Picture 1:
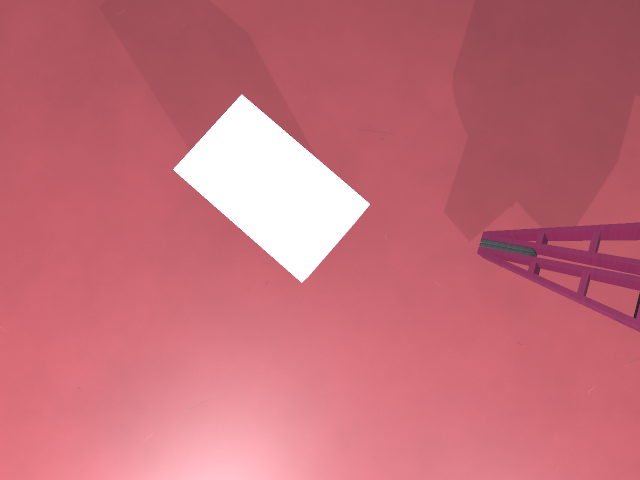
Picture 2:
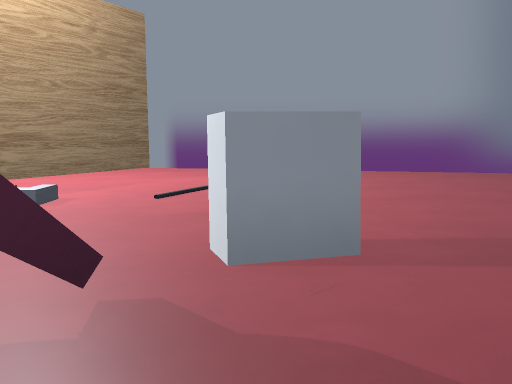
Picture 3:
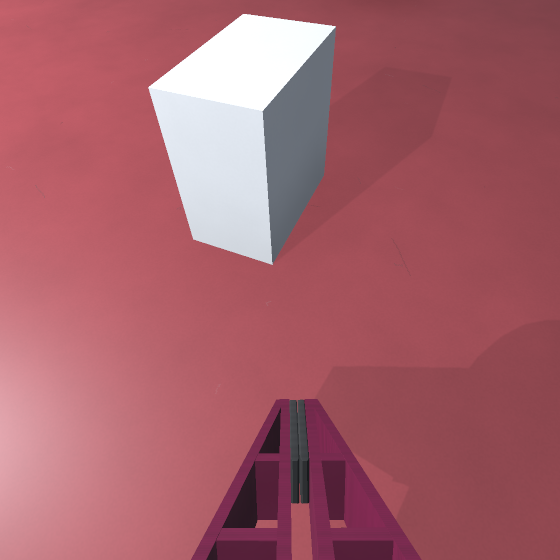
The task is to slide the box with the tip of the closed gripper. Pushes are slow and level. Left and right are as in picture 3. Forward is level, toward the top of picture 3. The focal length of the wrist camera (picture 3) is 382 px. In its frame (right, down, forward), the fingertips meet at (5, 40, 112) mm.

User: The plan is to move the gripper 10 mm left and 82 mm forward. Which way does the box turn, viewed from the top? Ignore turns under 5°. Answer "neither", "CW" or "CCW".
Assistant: neither
